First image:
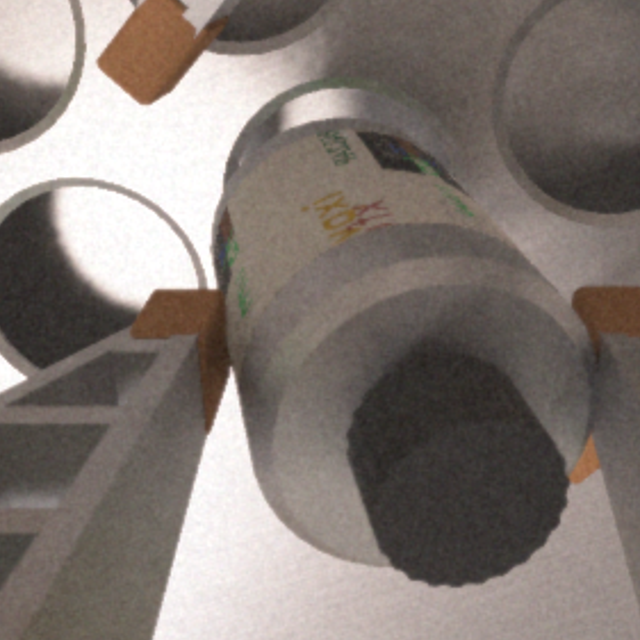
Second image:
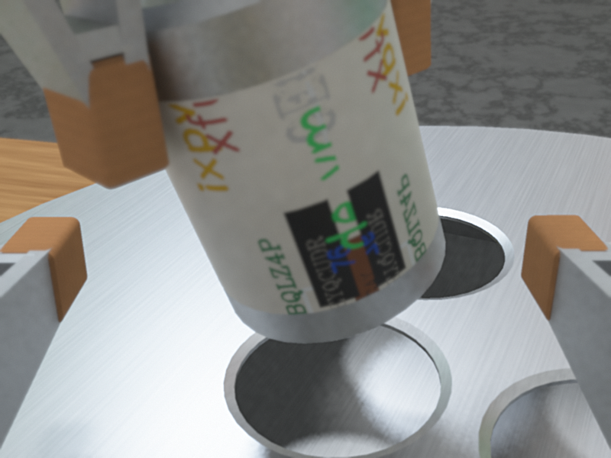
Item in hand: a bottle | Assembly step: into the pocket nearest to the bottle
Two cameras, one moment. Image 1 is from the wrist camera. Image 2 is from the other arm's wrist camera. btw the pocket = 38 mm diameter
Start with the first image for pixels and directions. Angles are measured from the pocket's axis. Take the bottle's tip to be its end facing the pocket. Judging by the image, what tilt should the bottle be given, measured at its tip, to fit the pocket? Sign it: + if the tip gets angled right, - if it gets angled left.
15°
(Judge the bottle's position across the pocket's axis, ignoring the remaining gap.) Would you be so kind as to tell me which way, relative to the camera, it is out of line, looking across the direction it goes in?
Toward the camera
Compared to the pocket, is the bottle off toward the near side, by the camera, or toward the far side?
Toward the near side, 1 mm.
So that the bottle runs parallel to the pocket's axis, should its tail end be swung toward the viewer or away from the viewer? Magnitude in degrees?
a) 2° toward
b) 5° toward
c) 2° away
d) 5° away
a
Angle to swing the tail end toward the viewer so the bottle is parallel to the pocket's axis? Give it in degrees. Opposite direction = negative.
2
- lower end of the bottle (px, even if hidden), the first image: x=335, y=236
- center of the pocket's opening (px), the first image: x=345, y=202
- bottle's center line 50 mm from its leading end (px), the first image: x=427, y=415
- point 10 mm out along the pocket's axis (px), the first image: x=342, y=218
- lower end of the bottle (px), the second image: x=337, y=269
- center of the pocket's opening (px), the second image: x=336, y=374
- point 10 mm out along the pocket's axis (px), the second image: x=334, y=331
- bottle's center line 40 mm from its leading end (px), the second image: x=259, y=50
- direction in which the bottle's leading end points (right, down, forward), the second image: [0.29, 0.78, 0.56]
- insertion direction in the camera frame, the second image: [0.06, 0.87, 0.49]
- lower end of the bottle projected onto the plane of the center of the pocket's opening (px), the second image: x=341, y=376
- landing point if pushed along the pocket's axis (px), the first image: x=343, y=196
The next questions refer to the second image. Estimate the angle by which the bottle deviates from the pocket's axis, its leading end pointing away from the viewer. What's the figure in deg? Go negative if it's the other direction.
6
